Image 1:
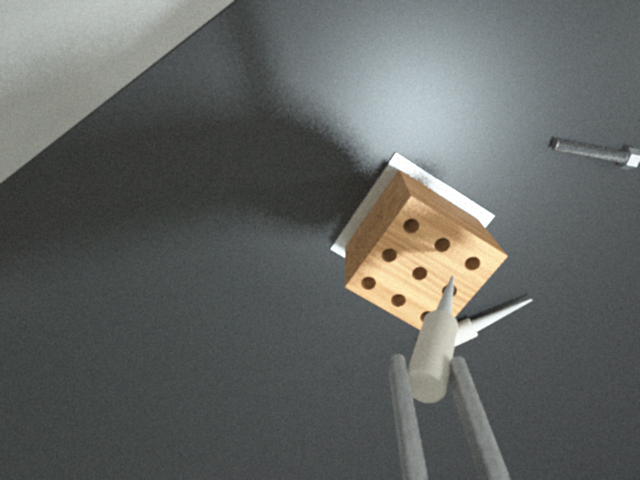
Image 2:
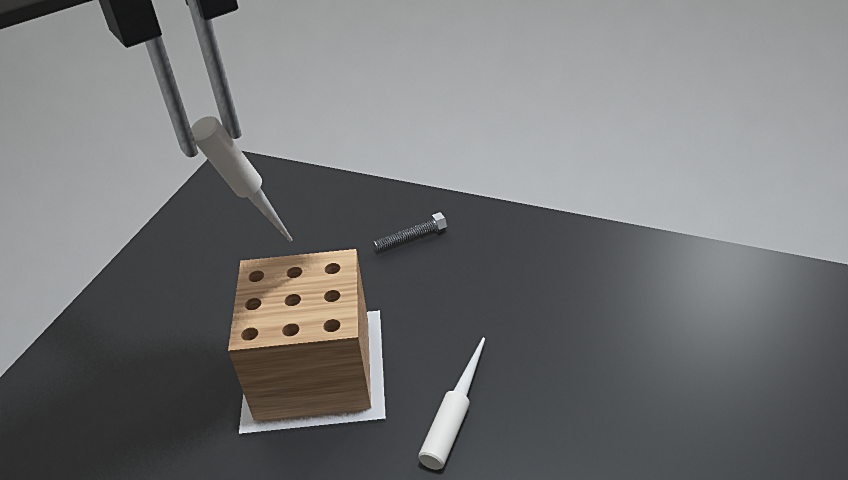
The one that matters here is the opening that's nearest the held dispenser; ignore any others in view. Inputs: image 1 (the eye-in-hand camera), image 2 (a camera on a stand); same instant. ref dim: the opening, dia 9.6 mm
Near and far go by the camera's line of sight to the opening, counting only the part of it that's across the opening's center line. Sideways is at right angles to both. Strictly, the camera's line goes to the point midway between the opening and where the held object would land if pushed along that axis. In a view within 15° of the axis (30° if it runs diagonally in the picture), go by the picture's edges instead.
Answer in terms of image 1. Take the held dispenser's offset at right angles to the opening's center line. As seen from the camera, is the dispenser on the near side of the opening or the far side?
far

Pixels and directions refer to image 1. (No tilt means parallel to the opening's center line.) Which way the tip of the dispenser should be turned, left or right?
It should be turned to the left.

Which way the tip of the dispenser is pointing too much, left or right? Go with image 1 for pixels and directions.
It points too much to the right.
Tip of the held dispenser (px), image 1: (452, 277)
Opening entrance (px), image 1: (442, 245)
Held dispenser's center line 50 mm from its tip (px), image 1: (440, 325)
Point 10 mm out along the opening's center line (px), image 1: (445, 251)
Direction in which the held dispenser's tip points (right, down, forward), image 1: [0.36, -0.36, 0.86]
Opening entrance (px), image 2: (294, 272)
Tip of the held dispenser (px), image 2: (291, 240)
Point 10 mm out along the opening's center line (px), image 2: (291, 260)
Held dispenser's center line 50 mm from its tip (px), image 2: (248, 185)
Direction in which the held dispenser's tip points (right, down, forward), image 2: [0.31, 0.56, 0.77]
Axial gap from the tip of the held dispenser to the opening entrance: 29.9 mm
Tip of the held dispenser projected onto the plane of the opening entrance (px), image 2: (300, 277)
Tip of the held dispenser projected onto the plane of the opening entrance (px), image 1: (441, 254)
